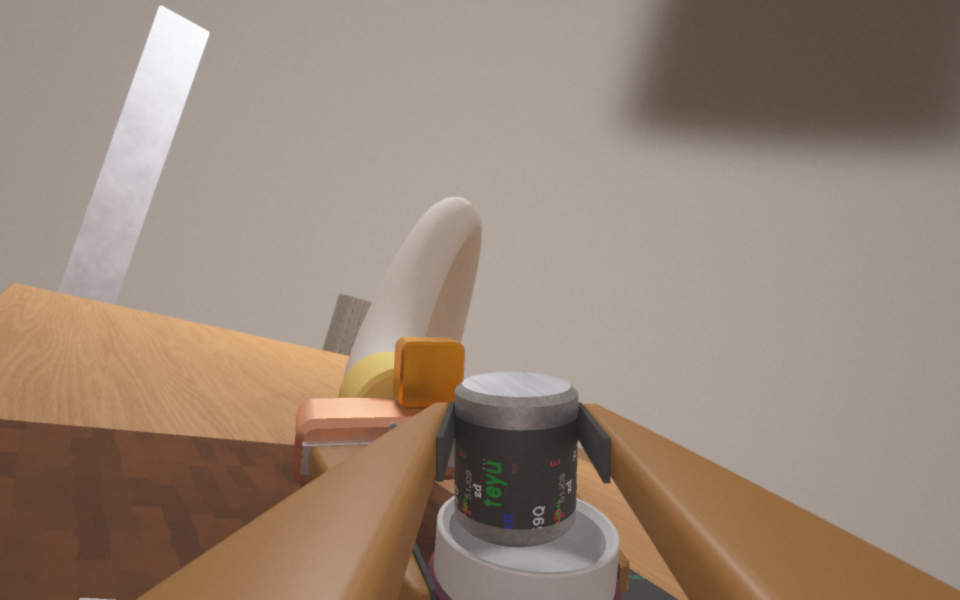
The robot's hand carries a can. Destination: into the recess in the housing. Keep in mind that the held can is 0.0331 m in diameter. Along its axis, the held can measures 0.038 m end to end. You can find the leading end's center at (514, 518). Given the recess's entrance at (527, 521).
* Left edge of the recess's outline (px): (451, 511)
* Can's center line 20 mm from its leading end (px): (515, 447)
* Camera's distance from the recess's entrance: 15.5 cm
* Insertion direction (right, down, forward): [-0.08, 1.00, 0.06]
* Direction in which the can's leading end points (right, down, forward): [-0.01, 1.00, 0.07]
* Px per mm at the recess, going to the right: 3.6
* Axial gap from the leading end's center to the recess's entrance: 1.1 mm
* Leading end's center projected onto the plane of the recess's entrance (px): (514, 522)
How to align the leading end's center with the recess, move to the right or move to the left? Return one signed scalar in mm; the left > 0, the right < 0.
-3.6
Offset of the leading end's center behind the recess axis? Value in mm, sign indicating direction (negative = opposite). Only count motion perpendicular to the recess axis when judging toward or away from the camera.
-1.3
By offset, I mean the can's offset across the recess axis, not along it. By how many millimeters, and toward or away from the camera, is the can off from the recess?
1.3 mm toward the camera.
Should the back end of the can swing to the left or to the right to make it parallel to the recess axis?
Right
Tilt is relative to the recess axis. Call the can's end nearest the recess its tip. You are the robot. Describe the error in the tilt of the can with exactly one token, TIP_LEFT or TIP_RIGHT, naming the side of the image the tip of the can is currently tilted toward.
TIP_RIGHT
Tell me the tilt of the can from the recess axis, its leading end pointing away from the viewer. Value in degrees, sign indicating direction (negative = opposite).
1
